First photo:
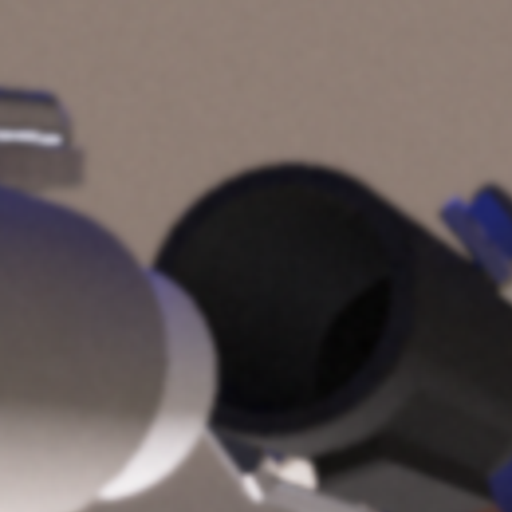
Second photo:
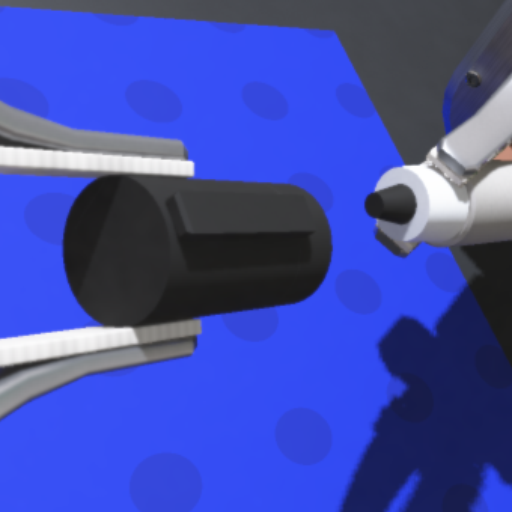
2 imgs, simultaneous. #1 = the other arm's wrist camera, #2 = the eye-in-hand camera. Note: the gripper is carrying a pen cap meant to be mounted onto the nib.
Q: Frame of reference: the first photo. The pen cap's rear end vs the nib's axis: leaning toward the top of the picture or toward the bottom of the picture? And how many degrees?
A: 6° down
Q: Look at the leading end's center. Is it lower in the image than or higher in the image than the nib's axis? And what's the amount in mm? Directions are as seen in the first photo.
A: 7.4 mm higher
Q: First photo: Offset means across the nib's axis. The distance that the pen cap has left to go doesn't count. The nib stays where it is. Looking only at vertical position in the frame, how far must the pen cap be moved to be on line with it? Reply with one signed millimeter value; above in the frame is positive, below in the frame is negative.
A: -7.4 mm
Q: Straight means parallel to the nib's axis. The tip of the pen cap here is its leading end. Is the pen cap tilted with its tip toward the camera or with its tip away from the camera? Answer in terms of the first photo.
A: It's tilted 4° with its tip away from the camera.
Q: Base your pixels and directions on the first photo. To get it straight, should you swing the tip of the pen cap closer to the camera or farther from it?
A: closer
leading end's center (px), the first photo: (278, 298)
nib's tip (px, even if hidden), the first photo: (150, 385)
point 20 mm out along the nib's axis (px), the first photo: (269, 403)
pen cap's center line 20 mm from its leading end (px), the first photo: (381, 352)
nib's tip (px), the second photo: (374, 205)
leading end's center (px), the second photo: (284, 244)
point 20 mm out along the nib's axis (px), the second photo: (286, 208)
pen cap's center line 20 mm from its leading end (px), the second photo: (186, 248)
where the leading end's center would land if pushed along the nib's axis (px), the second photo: (357, 238)
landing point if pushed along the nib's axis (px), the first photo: (179, 269)
